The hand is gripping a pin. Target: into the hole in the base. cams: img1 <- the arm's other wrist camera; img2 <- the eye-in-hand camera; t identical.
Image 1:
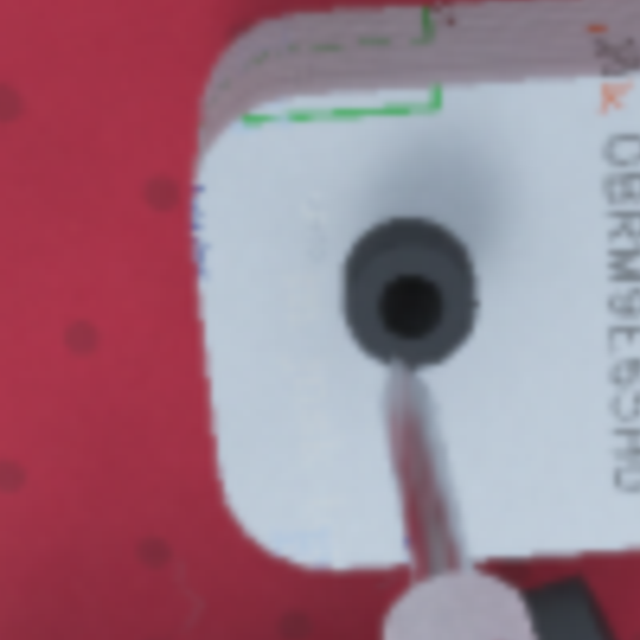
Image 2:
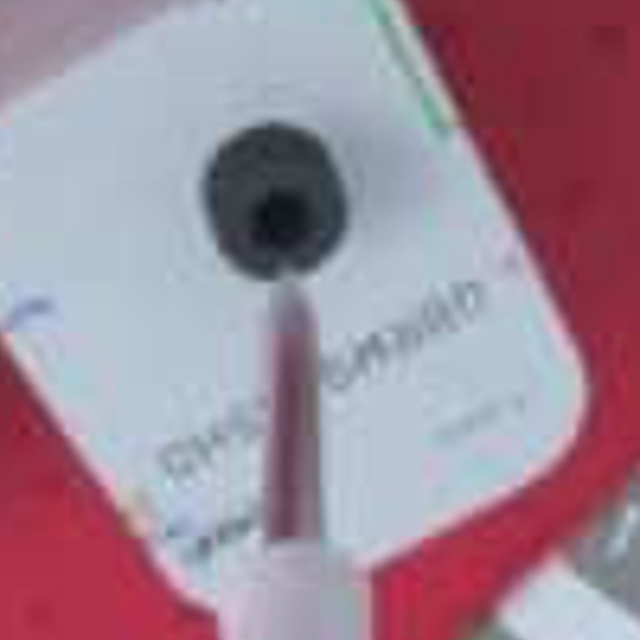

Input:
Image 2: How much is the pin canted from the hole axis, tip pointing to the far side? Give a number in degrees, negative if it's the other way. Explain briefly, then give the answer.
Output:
Tip at (288, 268)
20 mm back along its center line: (293, 484)
If it were straight, that would be at (350, 435)
The difference has a component of 30.7 px to the far side
At about 13.75 px/mm, that's 30.7 / 13.75 = 2.2 mm
Its tail end leans asin(2.2 / 20) = 6° that way, so its tip points to the near side
Final answer: -6
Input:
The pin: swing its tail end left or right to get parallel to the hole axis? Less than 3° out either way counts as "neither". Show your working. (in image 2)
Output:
Tip at (288, 268)
20 mm back along its center line: (293, 484)
If it were straight, that would be at (350, 435)
The difference has a component of 70.8 px left
At about 16.53 px/mm, that's 70.8 / 16.53 = 4.3 mm
Its tail end leans asin(4.3 / 20) = 12° that way, so its tip points right
Final answer: right
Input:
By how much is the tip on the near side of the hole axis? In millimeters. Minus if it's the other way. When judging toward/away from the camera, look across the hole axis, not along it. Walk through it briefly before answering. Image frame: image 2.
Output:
Image 2: tip at (288, 268), hole at (282, 222)
Image 1: tip at (396, 355), hole at (410, 307)
Let g be the gap along the axis, d the offset away from image 2's camera, and s the offset to the right in image 2
s ≈ -0.7 mm
In image 2 it looks 2.8 mm out along the axis: 0.51 g + 0.86 d = 2.8
In image 1 it looks -1.3 mm across the axis (right is positive): 0.98 d + 0.18 s = -1.3
Solving: g = 7.5 mm, d = -1.2 mm
Final answer: 1.2
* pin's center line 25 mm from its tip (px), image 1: (447, 587)
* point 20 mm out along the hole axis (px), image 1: (422, 417)
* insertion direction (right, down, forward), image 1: [-0.06, -0.56, 0.83]
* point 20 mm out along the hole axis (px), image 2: (341, 379)
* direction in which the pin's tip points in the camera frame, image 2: [-0.02, -0.81, 0.58]
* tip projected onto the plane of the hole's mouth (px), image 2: (266, 211)
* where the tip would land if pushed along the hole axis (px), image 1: (392, 315)
